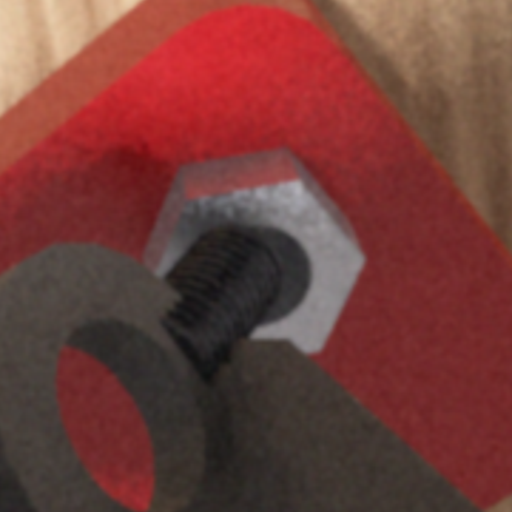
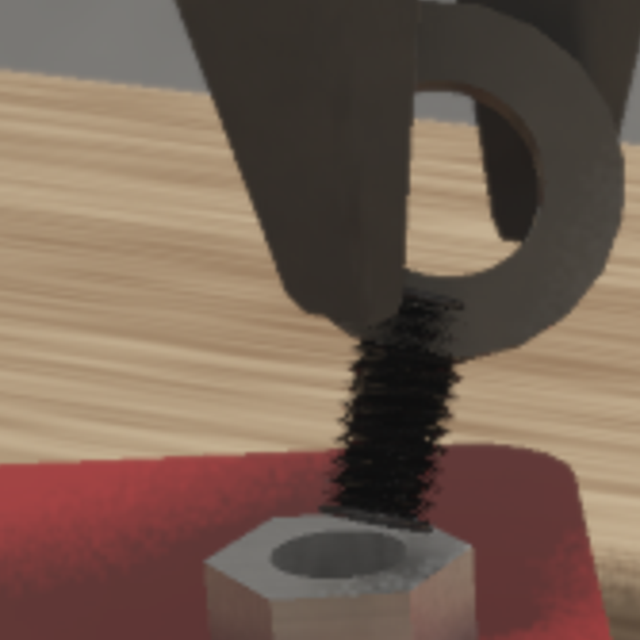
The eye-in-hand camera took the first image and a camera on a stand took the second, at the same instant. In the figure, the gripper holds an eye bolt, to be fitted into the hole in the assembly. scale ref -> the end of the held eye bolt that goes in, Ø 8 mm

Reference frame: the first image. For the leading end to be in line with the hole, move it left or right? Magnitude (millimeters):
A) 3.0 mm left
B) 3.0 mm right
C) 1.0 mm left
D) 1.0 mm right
D

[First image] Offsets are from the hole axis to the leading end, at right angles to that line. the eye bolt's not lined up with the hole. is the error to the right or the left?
to the left

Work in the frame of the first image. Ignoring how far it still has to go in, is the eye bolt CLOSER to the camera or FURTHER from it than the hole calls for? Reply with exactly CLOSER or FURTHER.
CLOSER

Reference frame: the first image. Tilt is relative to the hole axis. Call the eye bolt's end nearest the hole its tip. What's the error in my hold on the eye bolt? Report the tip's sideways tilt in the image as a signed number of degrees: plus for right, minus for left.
27°

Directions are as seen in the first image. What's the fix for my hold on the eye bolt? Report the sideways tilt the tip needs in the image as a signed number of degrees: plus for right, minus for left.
-27°

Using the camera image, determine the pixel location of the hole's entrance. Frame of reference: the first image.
(255, 277)

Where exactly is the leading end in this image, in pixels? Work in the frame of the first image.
(239, 266)

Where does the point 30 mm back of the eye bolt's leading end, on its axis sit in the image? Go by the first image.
(65, 478)

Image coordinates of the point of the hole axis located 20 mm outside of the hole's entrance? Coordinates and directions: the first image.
(290, 406)

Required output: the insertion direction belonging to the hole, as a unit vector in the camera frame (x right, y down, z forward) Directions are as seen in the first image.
[0.00, -0.43, 0.90]

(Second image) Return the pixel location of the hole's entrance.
(339, 554)

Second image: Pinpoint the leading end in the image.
(375, 523)

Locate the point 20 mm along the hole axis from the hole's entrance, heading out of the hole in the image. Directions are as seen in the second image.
(319, 272)

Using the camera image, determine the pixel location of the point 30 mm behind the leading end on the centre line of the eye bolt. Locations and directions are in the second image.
(460, 96)

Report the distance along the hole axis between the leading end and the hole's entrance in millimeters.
2.1 mm

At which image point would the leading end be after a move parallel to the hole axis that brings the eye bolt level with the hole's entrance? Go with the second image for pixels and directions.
(377, 551)

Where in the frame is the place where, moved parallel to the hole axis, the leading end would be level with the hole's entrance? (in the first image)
(236, 255)

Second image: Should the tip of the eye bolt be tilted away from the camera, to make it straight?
Yes

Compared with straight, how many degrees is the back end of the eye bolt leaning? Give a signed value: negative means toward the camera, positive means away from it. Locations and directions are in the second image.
+23°
